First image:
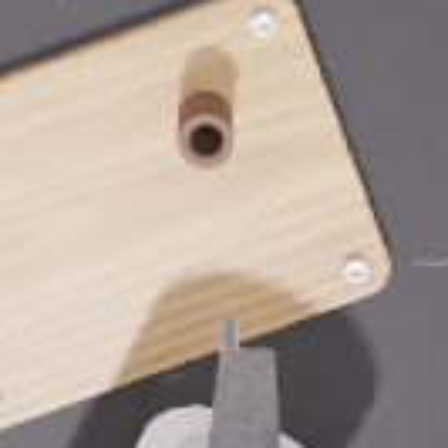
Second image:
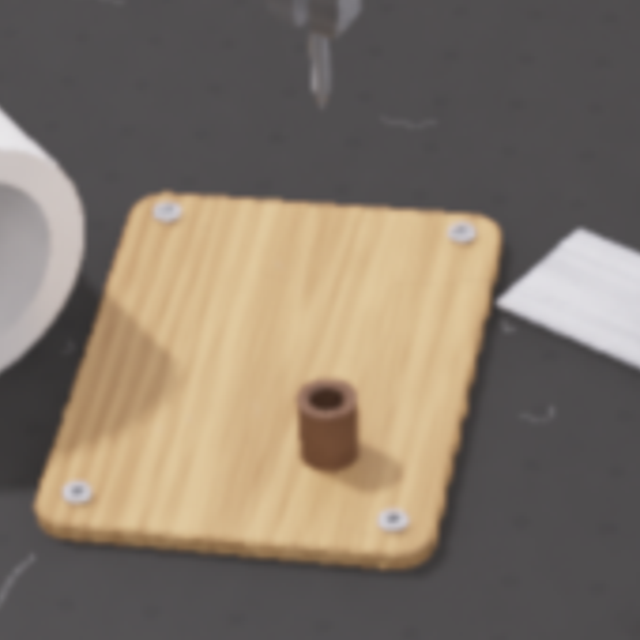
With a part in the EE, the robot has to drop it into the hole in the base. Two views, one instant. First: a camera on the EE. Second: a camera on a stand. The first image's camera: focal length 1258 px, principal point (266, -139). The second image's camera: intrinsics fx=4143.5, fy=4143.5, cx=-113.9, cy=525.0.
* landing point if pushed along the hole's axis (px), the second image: (336, 407)
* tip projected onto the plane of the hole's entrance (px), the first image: (214, 127)
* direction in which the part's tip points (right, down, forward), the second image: [0.11, 0.73, 0.67]
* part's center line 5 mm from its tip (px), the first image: (228, 335)

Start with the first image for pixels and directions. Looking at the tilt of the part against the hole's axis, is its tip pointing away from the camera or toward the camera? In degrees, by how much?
0°
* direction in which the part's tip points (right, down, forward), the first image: [-0.07, -0.17, 0.98]
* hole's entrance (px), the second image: (327, 397)
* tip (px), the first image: (226, 309)
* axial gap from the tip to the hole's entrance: 49 mm
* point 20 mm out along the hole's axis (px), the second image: (321, 280)
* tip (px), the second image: (322, 108)
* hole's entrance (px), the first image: (206, 141)

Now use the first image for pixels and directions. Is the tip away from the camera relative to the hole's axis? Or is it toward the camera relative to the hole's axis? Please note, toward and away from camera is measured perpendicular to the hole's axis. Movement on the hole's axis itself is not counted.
toward
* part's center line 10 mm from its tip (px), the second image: (319, 43)
